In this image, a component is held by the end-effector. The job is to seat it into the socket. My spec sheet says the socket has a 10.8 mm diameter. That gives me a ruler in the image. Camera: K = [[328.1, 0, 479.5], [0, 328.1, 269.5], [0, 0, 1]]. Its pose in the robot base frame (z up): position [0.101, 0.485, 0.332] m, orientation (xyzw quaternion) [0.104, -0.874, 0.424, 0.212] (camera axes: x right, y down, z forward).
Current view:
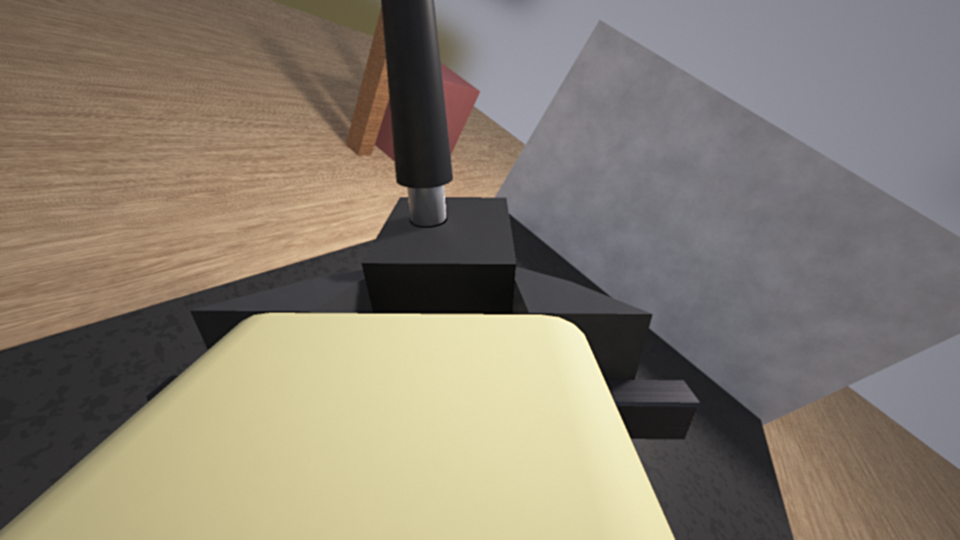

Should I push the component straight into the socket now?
Yes. It's lined up and straight, so guide it straight in.
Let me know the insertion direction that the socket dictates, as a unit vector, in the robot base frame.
[-0.46, 0.08, -0.88]
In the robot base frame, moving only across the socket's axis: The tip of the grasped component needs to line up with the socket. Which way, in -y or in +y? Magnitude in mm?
0 mm
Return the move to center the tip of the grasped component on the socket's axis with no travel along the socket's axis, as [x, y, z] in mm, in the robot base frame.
[0.0, 0.2, 0.0]
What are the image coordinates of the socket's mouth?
(428, 219)
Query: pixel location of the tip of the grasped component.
(428, 218)
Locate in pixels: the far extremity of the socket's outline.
(427, 212)
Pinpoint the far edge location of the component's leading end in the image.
(428, 212)
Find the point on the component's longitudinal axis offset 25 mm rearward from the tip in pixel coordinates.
(420, 128)
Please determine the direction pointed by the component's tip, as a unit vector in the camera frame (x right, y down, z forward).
[0.00, 0.83, 0.55]
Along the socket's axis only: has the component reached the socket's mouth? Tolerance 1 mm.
yes
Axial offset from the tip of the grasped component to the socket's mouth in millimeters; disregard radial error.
0 mm
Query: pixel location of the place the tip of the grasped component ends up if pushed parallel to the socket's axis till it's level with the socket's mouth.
(428, 219)
